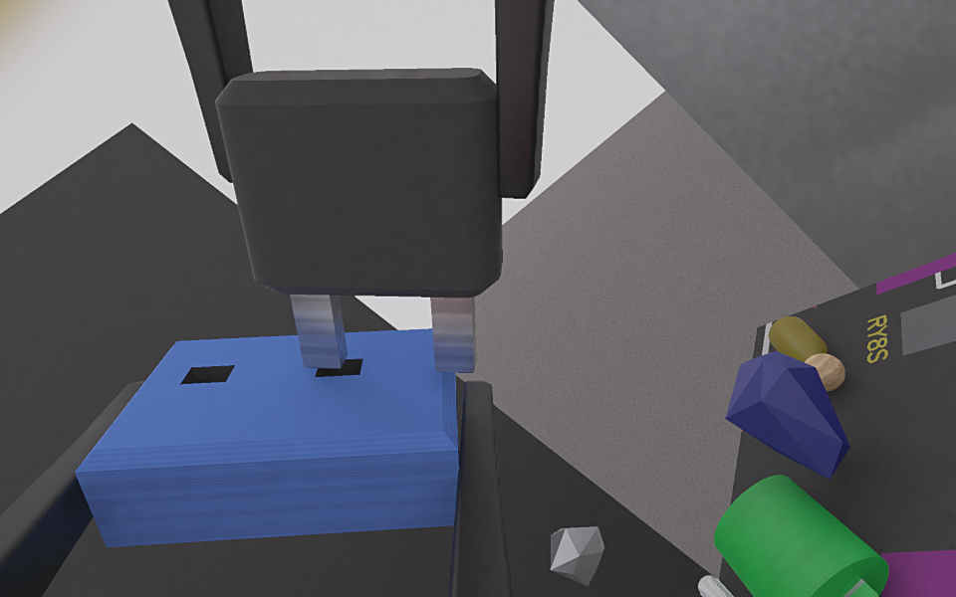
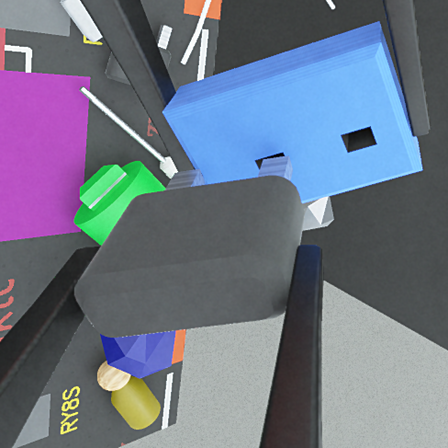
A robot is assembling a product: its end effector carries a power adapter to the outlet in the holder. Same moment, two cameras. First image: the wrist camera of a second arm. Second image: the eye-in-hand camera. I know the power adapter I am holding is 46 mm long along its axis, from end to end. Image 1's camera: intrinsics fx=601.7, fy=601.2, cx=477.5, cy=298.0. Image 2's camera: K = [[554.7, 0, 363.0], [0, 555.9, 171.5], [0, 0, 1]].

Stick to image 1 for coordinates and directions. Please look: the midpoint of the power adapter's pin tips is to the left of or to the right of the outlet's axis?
right
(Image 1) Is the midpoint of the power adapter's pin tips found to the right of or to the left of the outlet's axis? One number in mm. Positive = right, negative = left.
18.9
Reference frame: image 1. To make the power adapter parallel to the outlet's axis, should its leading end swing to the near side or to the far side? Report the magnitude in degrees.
1 deg to the near side
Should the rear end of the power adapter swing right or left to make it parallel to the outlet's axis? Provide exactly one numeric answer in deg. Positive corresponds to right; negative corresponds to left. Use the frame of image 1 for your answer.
0
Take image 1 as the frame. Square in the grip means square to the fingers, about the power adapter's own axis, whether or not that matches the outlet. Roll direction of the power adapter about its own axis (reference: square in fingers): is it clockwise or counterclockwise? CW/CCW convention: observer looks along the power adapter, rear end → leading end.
counterclockwise
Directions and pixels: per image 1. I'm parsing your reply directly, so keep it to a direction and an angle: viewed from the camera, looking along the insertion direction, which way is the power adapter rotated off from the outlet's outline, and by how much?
clockwise 9°
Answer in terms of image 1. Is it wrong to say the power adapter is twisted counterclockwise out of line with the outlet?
Yes
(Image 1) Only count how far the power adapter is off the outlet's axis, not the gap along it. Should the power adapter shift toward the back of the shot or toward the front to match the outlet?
Toward the back
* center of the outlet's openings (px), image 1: [274, 371]
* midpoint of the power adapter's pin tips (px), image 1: [390, 365]
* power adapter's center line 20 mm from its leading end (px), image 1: [378, 255]
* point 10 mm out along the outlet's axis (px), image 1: [263, 319]
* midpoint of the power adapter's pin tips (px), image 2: [234, 170]
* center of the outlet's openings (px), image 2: [315, 152]
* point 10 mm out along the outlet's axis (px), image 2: [312, 175]
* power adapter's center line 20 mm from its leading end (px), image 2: [214, 219]
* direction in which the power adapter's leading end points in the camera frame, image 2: [0.01, -0.52, 0.86]
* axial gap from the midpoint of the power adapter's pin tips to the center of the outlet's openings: 1.3 mm
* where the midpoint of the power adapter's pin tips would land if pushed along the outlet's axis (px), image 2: [235, 167]
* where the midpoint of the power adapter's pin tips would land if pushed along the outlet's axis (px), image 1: [391, 372]
